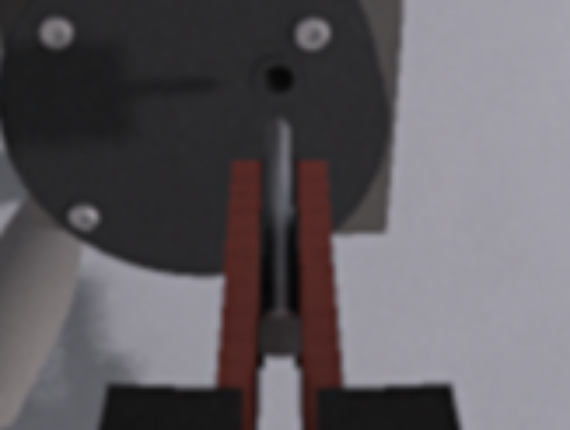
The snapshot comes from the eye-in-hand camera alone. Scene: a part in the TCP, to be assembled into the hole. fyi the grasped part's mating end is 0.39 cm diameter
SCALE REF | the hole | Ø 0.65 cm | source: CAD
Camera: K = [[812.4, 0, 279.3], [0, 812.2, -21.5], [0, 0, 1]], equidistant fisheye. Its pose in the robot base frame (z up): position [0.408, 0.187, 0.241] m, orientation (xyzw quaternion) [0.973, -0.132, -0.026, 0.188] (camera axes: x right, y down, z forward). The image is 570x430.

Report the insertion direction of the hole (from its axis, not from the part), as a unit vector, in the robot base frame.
[0.00, 0.00, -1.00]

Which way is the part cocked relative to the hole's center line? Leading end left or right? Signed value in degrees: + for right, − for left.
-1

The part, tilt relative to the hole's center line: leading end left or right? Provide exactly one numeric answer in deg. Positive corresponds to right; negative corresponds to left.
-1

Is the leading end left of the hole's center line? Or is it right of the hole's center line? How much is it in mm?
0.3 mm left

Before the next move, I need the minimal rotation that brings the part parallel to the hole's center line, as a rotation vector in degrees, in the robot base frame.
[0, -1, 0]
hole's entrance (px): (278, 79)
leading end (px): (276, 112)
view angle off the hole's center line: 29°
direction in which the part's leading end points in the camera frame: [-0.01, -0.37, 0.93]
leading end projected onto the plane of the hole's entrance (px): (277, 82)
